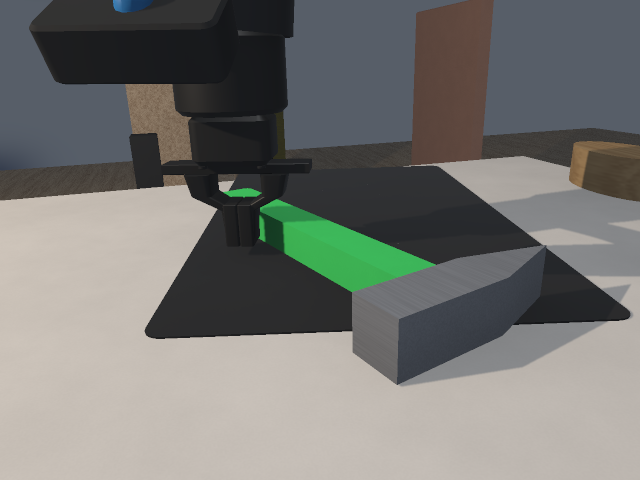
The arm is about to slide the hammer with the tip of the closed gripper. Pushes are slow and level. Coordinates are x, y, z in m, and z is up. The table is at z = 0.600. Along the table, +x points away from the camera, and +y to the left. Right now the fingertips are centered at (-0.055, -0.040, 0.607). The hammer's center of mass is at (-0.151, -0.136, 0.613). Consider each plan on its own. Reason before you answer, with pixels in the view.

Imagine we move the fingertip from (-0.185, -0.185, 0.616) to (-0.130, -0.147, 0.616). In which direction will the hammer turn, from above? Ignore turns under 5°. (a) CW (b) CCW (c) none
Center of mass: (428, 295)
Path: (578, 324) to (442, 270)
Looking along the push, its line passes 0.022 m right of the center of mass.
Pushing on the right turns it counterclockwise.
Answer: b

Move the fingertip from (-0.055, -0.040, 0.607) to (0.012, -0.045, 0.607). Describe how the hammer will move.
Center of mass: (428, 295)
Path: (243, 240) to (263, 210)
Looking along the push, its line passes 0.104 m left of the center of mass.
Pushing on the left turns it clockwise.
Answer: It slides, and turns clockwise by about 10° (seen from above).

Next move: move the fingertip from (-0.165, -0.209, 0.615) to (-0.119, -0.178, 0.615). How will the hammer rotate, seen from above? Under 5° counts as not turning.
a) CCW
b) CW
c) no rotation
Center of mass: (428, 295)
Path: (610, 300) to (499, 261)
Looking along the push, its line passes 0.053 m right of the center of mass.
Pushing on the right turns it counterclockwise.
Answer: a

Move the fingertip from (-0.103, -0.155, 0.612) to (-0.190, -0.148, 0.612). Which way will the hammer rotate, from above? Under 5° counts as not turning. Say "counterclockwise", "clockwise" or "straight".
Center of mass: (428, 295)
Path: (446, 257) to (482, 343)
Looking along the push, its line passes 0.015 m left of the center of mass.
Pushing on the left turns it clockwise.
Answer: clockwise

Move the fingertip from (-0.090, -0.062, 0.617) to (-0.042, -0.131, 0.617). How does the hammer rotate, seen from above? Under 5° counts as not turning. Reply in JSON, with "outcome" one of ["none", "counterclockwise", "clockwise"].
Center of mass: (428, 295)
Path: (274, 244) to (386, 216)
Looking along the push, its line passes 0.093 m left of the center of mass.
Pushing on the left turns it clockwise.
Answer: {"outcome": "clockwise"}

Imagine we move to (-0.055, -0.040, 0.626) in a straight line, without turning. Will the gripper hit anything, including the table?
Path of the gripper's tip: (243, 240) to (241, 212)
Height above the table: 0.007 m to 0.026 m
Nothing is in the way.
Answer: No

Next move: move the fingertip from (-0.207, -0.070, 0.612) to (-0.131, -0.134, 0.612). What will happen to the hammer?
Center of mass: (428, 295)
Path: (268, 375) to (416, 279)
Looking along the push, its line passes 0.014 m left of the center of mass.
Pushing on the left turns it clockwise.
Answer: It slides, and turns clockwise by about 30° (seen from above).

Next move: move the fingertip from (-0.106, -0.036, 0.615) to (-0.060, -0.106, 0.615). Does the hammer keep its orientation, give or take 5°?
Center of mass: (428, 295)
Path: (222, 259) to (349, 228)
Looking along the push, its line passes 0.093 m left of the center of mass.
Pushing on the left turns it clockwise.
Answer: No
